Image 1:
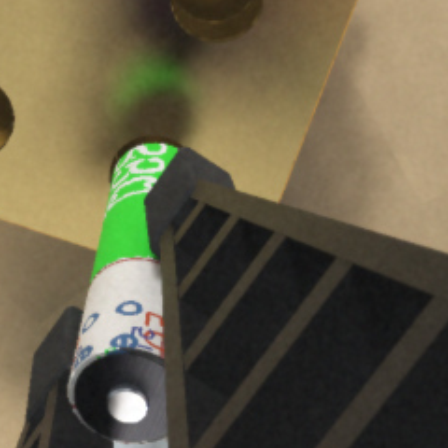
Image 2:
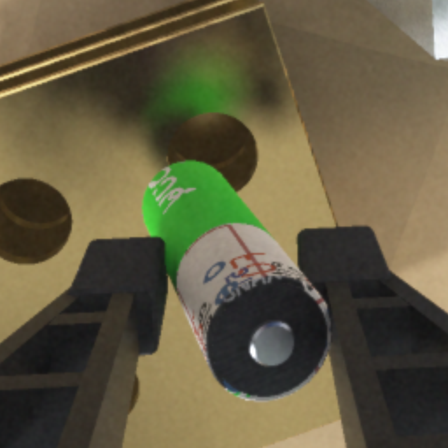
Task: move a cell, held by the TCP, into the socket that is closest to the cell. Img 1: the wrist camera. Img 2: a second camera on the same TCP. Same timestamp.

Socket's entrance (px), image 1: x=153, y=177
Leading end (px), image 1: x=157, y=181
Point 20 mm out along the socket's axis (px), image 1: x=151, y=222
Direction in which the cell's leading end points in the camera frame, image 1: [0.13, -0.38, 0.92]
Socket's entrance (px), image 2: x=212, y=156
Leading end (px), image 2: x=186, y=204
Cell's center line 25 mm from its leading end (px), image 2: x=220, y=259
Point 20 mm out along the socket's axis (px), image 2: x=218, y=196
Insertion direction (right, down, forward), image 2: [-0.09, -0.20, 0.97]
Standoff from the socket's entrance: 16.1 mm
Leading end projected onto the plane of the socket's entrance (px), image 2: x=185, y=171
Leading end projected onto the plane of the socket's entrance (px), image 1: x=158, y=149
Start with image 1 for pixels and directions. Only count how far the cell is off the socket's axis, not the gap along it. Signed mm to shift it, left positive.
0.6 mm
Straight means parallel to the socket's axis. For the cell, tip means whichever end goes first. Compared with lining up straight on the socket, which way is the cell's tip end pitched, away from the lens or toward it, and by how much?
Toward the lens, 10°
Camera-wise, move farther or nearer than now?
Farther
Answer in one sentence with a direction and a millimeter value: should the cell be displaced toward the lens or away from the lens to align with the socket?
It should be displaced 5.4 mm away from the lens.
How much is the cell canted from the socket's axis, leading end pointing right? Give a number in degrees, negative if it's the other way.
+2
